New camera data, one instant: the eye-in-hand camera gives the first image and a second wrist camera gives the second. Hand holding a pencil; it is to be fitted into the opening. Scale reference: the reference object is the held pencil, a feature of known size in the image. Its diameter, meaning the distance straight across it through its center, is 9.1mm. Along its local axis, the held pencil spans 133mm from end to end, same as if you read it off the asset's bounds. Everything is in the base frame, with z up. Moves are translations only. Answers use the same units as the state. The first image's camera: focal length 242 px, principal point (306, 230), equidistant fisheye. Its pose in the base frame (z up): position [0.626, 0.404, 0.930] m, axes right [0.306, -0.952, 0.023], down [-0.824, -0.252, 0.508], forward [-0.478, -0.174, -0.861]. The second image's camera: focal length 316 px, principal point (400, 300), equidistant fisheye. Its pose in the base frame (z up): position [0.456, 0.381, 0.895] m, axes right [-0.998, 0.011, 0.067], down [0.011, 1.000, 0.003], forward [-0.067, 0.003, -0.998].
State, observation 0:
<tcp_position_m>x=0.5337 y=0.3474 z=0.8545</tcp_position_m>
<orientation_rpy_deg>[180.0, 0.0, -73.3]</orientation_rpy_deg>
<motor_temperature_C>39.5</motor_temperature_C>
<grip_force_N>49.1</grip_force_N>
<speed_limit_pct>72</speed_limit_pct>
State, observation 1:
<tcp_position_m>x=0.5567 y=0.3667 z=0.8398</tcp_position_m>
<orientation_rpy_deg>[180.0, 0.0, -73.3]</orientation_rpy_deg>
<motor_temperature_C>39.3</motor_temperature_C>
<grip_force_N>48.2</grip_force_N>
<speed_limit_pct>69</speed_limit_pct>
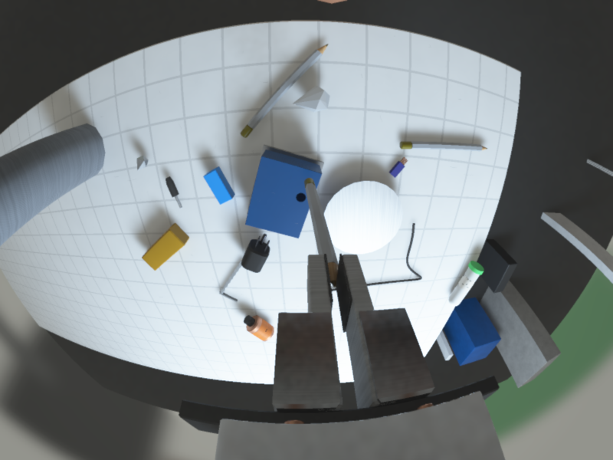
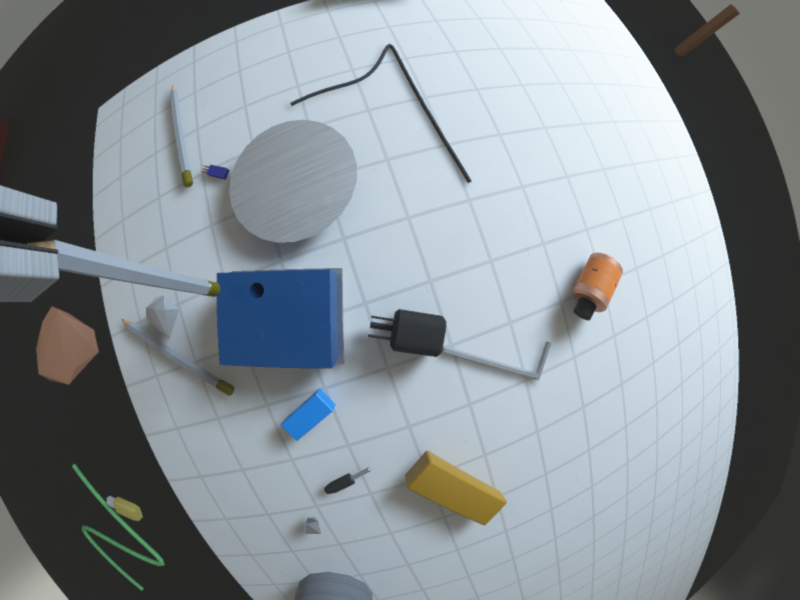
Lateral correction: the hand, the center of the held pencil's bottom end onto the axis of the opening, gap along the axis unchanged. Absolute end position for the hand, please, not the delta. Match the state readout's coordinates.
x=0.5336 y=0.3673 z=0.8398
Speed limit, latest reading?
69%
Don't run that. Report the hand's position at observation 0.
x=0.5337 y=0.3474 z=0.8545
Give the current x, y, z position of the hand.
x=0.5567 y=0.3667 z=0.8398
